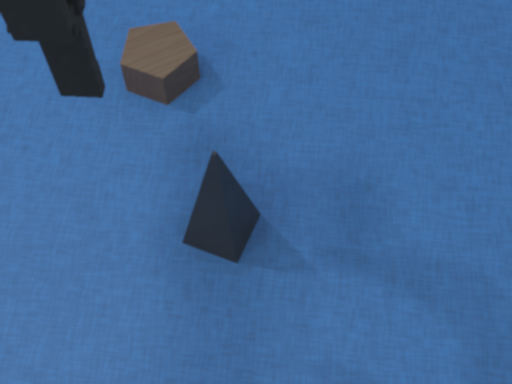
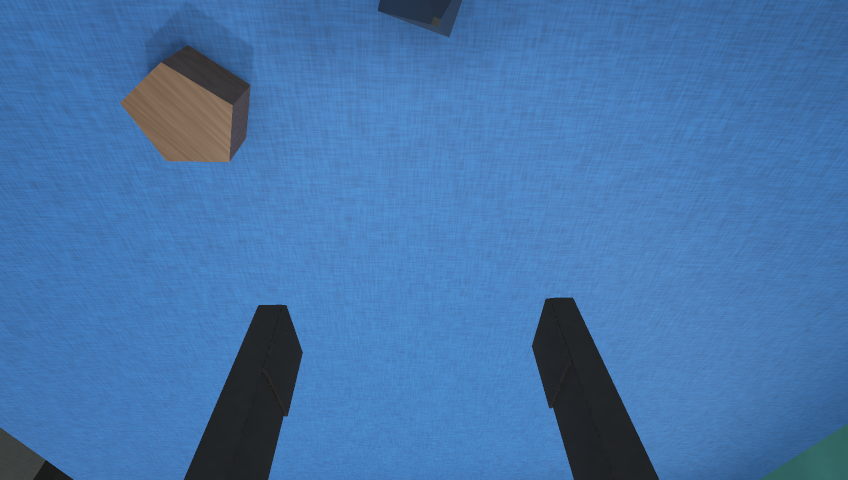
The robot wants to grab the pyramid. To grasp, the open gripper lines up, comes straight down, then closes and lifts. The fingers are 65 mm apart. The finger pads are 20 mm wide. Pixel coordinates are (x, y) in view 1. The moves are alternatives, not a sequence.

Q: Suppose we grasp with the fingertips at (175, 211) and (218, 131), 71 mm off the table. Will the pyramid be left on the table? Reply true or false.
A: false

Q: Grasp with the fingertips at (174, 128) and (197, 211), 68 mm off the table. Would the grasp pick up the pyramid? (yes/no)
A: no

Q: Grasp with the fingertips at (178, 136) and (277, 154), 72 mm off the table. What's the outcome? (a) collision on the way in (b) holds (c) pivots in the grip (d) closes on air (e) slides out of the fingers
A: d

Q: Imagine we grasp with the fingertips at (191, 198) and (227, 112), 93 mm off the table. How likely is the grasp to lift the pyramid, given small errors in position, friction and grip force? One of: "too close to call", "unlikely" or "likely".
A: too close to call

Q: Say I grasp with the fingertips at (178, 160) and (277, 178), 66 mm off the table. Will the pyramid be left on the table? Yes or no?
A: No

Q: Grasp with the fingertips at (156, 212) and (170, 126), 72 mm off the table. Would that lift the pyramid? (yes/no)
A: no

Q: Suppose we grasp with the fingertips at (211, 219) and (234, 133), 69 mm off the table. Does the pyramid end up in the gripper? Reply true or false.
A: true

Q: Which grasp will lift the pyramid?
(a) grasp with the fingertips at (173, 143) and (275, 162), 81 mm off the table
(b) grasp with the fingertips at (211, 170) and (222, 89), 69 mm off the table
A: (a)

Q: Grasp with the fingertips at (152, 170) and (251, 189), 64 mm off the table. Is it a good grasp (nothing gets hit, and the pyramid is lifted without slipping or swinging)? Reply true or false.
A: true

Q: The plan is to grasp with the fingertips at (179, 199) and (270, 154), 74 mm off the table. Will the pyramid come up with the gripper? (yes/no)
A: yes
